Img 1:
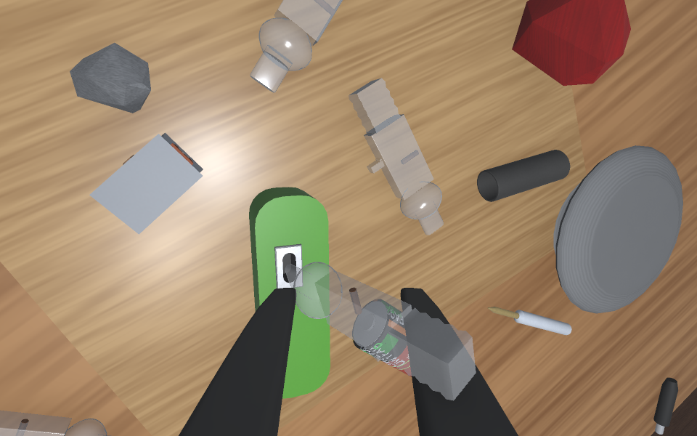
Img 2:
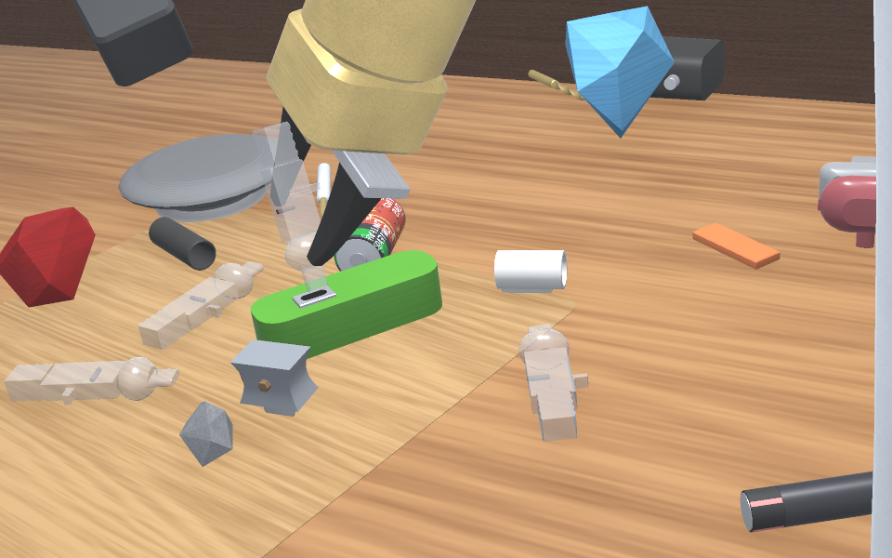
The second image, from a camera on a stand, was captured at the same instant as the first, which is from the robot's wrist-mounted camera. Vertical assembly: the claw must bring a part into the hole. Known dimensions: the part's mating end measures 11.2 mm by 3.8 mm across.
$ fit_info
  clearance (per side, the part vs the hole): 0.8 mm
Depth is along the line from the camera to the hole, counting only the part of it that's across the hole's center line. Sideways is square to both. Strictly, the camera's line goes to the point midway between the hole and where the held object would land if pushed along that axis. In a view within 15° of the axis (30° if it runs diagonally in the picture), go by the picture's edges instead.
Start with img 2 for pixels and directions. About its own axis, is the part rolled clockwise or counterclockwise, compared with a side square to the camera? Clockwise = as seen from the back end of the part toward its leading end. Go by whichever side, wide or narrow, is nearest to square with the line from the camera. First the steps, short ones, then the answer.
Across its leading end, its midline runs from (308, 292) to (327, 285)
Square to the camera, that would run from (307, 292) to (329, 285)
So it's rolled about 32° counterclockwise
Answer: counterclockwise

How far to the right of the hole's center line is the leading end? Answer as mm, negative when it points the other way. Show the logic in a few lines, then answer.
Leading end at (318, 288), hole at (313, 295)
Gap along the axis ≈ 2.3 mm
Pushed straight in, it lands at (318, 293)
Its miss has a component of 5.3 px right
Scale that way ≈ 2.18 px/mm
Offset = 5.3 / 2.18 = 2.4 mm
Answer: +2.4

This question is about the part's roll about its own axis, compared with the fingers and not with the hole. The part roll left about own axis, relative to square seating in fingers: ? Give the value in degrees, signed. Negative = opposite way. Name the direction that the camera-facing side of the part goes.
-17

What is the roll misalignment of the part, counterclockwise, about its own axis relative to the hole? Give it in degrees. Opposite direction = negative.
+17

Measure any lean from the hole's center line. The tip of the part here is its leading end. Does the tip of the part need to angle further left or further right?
Further left

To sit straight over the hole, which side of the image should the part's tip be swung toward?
Left

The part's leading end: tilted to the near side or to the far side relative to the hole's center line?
near side

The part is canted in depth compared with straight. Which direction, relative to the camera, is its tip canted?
Toward the camera
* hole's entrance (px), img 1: (289, 267)
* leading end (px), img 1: (291, 275)
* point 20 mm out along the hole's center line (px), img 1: (301, 287)
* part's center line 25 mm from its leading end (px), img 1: (330, 297)
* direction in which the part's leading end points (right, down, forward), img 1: [-0.66, -0.18, 0.73]
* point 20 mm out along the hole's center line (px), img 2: (306, 256)
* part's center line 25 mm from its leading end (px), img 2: (302, 236)
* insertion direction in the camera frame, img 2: [0.12, 0.88, 0.47]
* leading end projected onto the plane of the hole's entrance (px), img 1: (290, 273)

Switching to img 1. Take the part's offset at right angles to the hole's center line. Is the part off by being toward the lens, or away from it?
Away from the lens, 2.4 mm.

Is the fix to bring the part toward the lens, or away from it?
Toward the lens, 2.4 mm.
